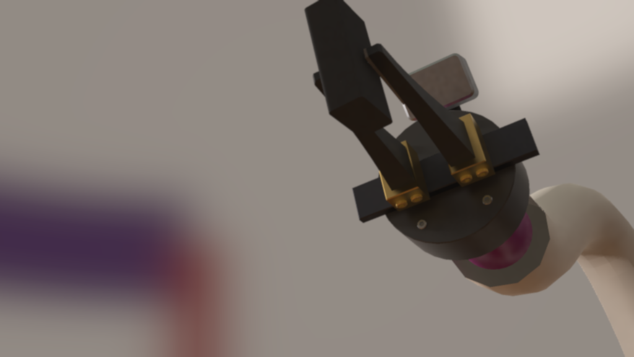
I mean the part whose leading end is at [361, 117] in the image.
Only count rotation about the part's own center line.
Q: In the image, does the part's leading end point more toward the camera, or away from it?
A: toward
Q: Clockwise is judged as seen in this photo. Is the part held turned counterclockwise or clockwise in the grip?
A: counterclockwise
